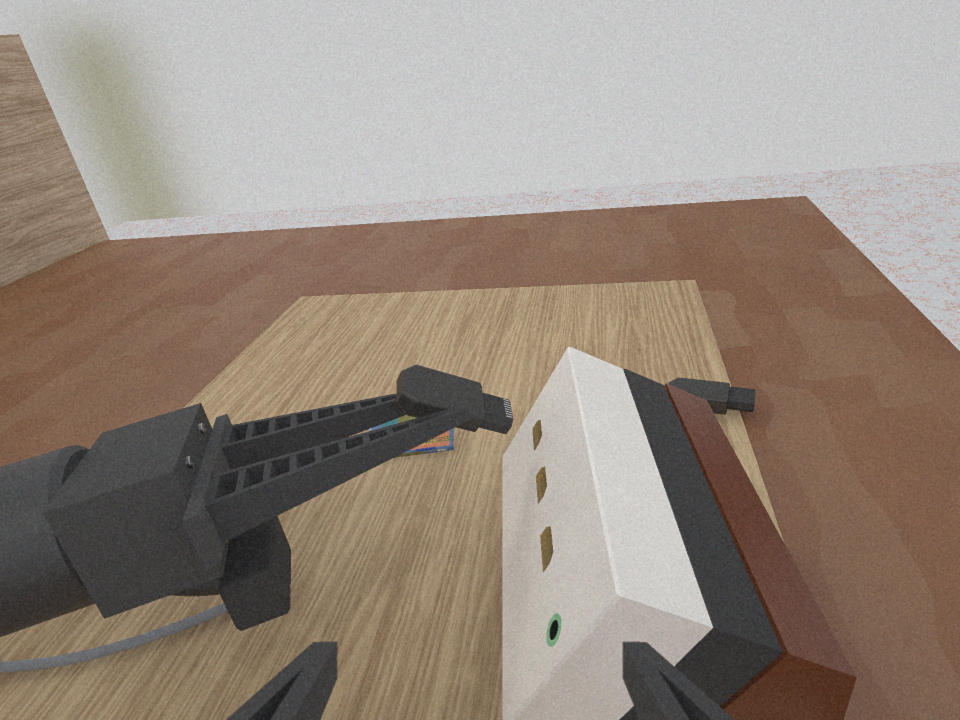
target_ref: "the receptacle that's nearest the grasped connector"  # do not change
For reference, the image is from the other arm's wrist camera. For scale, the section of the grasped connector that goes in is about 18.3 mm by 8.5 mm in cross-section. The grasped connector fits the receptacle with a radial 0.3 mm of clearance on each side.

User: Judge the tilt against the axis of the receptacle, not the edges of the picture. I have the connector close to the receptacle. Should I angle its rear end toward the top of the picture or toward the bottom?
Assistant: Top

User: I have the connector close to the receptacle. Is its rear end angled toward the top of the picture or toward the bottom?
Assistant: Bottom

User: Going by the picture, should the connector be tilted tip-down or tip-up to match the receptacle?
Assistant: tip-down

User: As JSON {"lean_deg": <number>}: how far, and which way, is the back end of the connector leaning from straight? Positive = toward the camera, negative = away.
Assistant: {"lean_deg": 11}

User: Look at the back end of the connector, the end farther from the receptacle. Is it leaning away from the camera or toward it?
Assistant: Toward it

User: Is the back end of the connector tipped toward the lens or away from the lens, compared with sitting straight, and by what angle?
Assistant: Toward the lens, 11°

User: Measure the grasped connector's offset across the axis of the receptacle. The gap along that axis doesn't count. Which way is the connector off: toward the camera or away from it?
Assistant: Toward the camera, 2.6 mm.

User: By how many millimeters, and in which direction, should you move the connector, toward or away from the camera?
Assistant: 2.6 mm away from the camera

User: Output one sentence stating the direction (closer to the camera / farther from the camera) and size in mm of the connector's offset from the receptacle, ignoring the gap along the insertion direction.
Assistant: The connector is 2.6 mm closer to the camera.

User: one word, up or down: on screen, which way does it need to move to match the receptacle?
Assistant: down

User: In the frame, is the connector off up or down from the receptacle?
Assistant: up

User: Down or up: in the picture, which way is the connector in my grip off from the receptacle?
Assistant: up

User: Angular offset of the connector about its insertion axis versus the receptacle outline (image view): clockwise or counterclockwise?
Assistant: clockwise
